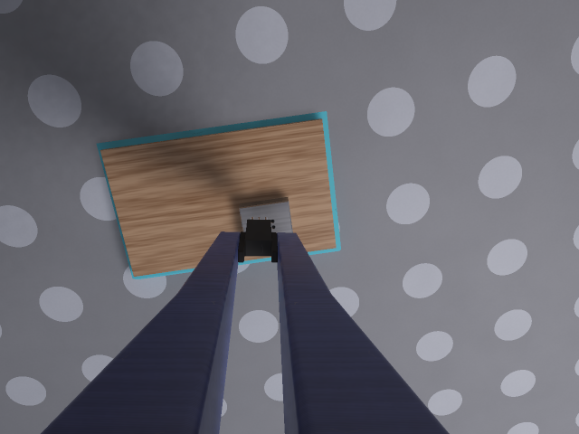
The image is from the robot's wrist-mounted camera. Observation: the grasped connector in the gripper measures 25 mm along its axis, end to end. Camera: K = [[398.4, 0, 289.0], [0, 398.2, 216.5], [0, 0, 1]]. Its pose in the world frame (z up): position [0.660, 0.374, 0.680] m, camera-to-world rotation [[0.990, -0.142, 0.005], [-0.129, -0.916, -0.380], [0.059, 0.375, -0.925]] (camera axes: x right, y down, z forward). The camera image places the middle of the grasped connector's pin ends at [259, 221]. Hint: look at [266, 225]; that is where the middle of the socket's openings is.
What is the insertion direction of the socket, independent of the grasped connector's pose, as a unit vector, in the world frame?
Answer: [0.00, -0.11, -0.99]
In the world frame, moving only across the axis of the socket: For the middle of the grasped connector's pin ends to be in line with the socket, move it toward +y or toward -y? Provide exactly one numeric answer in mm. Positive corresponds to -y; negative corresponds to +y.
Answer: +4.8
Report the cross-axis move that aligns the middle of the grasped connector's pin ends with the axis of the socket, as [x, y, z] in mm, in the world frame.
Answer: [2.2, -4.8, 0.5]
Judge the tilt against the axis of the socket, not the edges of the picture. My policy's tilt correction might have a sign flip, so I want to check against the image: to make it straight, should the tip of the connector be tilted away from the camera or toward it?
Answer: The tip should be tilted away from the camera.
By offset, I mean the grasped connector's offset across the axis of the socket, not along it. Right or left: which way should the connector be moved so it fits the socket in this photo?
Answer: right
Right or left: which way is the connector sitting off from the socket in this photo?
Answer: left
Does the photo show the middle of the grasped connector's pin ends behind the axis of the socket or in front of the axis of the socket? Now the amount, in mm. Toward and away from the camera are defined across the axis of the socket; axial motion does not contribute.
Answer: In front, 4.3 mm
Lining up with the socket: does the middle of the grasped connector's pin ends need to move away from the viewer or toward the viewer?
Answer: Away
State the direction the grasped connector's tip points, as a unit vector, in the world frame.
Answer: [0.00, -0.03, -1.00]
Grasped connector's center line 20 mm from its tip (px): [258, 242]
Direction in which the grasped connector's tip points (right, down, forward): [-0.06, -0.35, 0.94]
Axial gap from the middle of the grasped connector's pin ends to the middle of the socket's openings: 9.4 mm
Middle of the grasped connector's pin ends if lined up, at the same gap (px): [266, 232]
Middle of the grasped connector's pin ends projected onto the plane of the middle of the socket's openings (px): [259, 214]
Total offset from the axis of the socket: 5.3 mm
